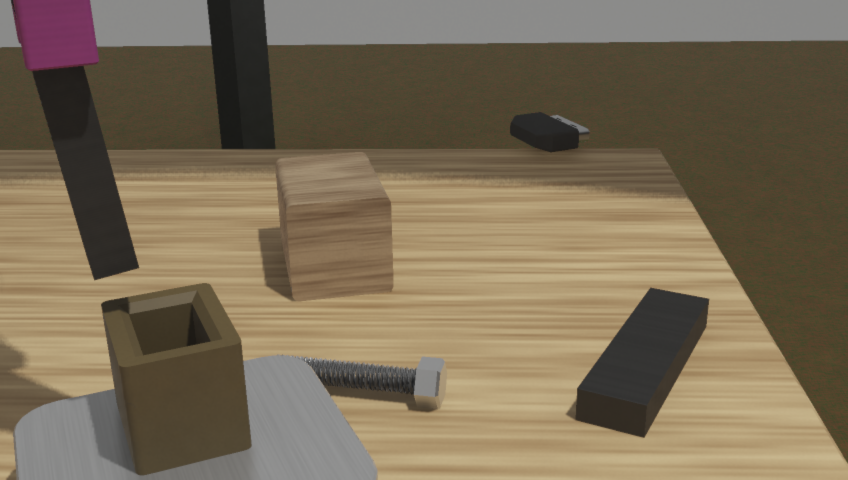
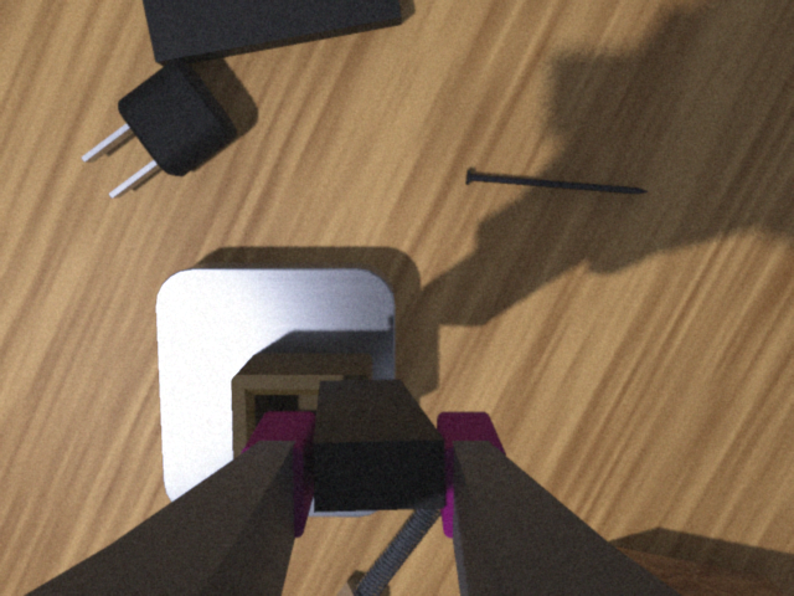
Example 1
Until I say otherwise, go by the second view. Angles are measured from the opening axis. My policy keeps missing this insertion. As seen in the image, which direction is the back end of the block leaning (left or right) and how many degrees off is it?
Right, 3 degrees
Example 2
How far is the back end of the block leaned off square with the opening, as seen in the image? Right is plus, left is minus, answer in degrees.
3°
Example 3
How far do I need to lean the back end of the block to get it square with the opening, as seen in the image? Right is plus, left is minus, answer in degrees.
-3°
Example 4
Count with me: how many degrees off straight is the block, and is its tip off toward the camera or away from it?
8 degrees, away from the camera.
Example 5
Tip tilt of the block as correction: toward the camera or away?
As correction, the tip should be tilted 8° toward the camera.
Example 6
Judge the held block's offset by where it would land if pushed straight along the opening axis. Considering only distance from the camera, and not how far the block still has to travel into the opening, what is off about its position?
It is too close to the camera
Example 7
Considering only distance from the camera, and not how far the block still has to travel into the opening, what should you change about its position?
Move it farther from the camera
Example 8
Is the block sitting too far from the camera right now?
No
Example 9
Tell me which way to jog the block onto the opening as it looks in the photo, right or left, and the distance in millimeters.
Left, 12 millimeters
